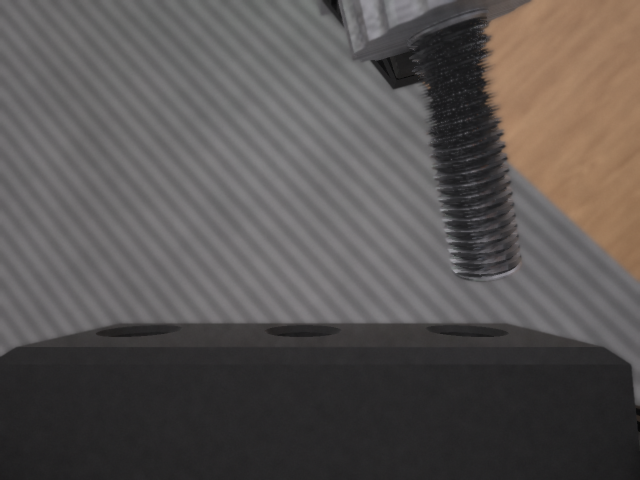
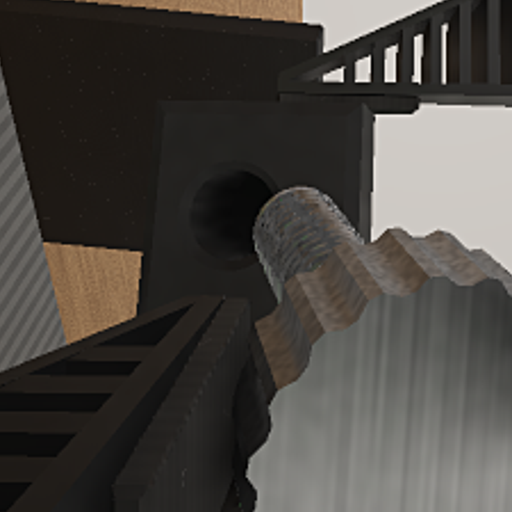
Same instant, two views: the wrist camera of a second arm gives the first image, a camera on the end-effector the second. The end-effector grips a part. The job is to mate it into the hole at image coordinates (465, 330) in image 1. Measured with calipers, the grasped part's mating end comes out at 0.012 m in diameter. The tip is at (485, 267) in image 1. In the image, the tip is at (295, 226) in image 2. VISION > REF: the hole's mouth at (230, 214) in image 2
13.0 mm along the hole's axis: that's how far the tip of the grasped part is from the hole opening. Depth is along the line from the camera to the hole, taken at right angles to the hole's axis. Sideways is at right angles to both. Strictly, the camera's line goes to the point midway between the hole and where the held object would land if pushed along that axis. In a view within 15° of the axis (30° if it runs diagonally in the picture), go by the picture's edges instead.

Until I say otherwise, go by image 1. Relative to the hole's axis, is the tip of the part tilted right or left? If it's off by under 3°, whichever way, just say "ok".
right
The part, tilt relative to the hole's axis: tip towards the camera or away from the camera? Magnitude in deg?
away, 27°
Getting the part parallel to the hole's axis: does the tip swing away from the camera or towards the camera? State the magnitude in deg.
towards, 27°
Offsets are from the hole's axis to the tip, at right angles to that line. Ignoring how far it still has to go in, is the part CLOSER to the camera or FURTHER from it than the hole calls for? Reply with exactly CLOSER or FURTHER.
CLOSER
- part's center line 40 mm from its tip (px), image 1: (445, 25)
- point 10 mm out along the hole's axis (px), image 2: (213, 218)
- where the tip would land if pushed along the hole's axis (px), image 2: (310, 221)
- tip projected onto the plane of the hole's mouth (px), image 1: (489, 341)
